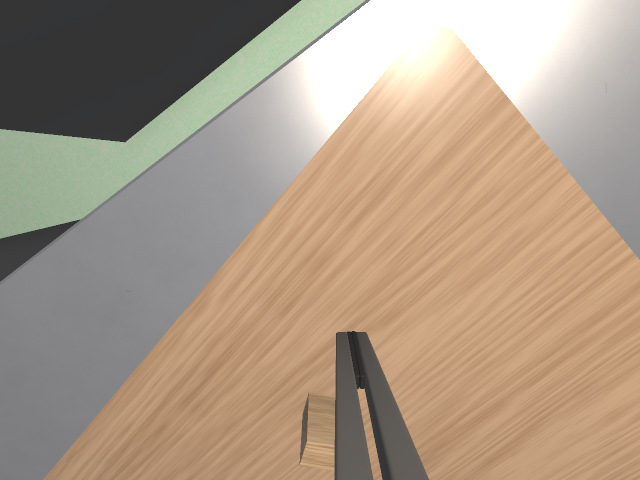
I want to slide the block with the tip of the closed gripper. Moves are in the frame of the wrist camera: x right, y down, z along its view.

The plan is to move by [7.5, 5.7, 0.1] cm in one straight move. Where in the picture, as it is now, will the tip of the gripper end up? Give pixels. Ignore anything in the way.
[478, 433]

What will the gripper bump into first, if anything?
Nothing
